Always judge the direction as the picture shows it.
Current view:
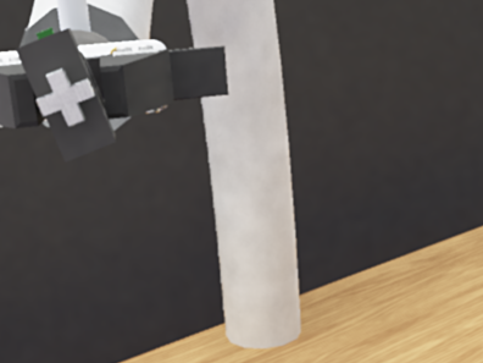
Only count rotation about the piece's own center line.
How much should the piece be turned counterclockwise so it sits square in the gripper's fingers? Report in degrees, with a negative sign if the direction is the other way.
-16.3
